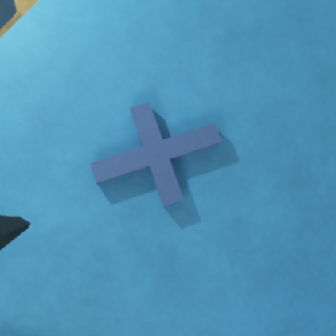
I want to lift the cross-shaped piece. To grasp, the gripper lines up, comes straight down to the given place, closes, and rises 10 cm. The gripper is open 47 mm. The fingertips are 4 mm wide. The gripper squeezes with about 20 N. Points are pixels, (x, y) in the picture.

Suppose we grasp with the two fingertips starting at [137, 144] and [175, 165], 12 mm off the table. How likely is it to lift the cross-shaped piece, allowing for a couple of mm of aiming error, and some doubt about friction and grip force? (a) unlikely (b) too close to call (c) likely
b
